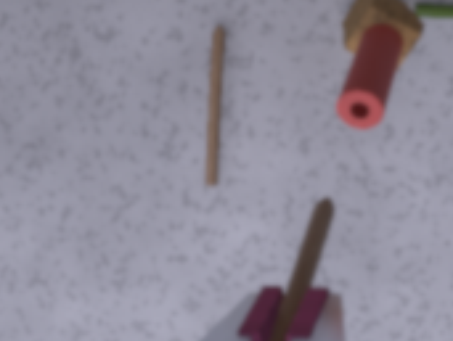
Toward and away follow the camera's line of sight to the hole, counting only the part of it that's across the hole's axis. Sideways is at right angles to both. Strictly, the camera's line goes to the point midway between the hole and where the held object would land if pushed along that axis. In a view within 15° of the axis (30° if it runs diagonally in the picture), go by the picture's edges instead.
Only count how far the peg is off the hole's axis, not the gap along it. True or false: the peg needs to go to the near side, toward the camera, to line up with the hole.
True

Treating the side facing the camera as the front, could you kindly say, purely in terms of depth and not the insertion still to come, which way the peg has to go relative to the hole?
Toward the front
